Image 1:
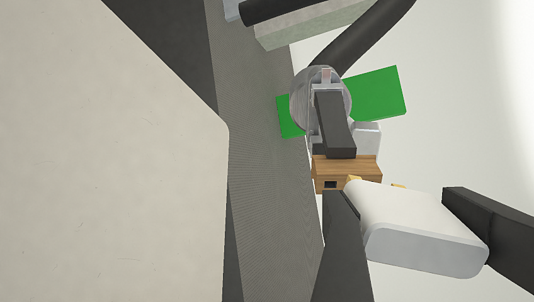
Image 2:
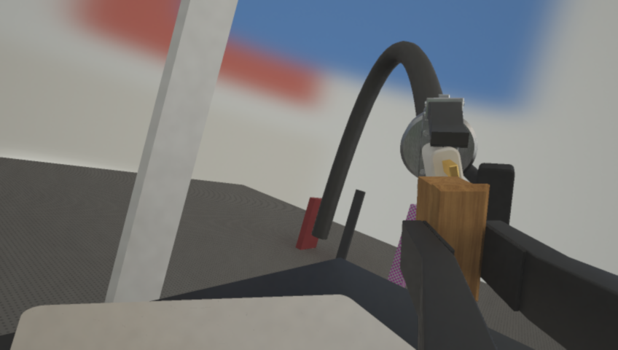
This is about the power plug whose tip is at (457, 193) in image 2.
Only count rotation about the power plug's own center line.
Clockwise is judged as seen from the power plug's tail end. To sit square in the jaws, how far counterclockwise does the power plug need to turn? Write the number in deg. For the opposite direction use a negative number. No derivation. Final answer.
+13.3

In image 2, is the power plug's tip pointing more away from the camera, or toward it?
toward
